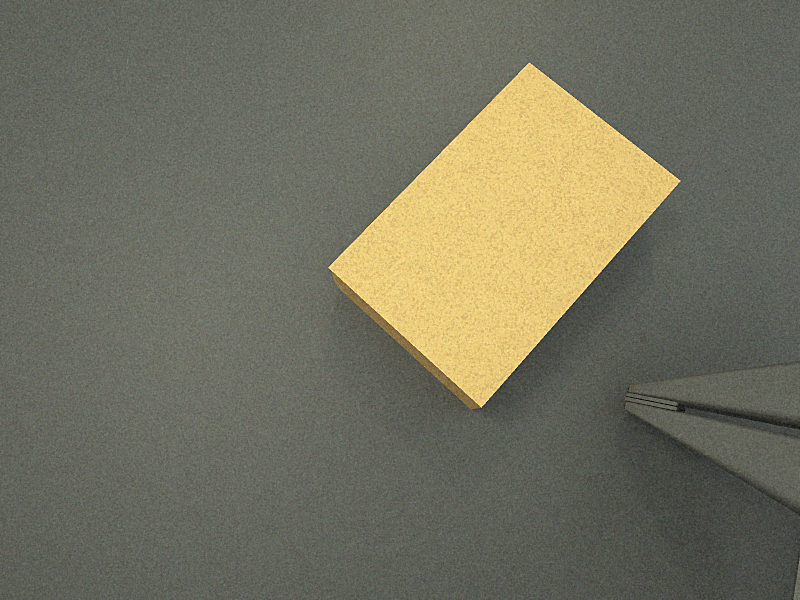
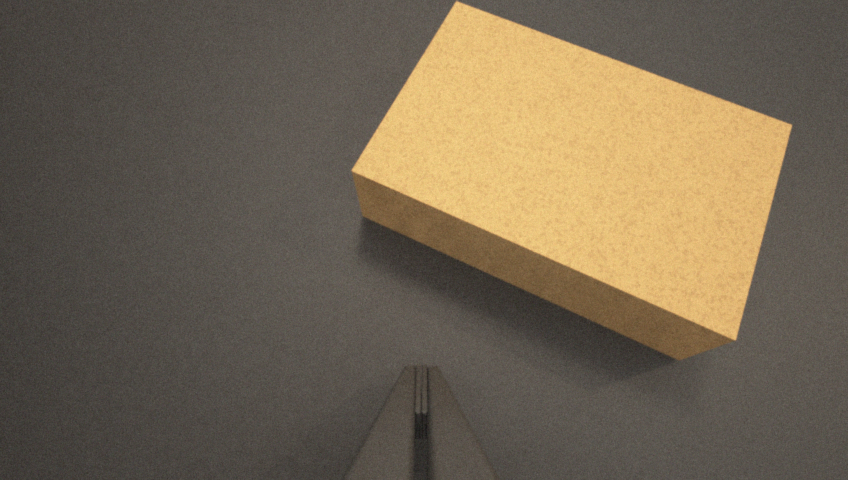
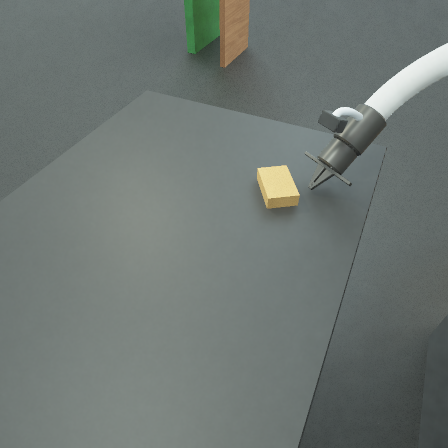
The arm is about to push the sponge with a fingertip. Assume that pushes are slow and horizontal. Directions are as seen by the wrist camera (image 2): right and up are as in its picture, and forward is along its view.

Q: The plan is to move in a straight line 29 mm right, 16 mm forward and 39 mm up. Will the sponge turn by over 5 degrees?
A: No

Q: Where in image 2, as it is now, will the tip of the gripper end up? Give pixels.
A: (529, 216)
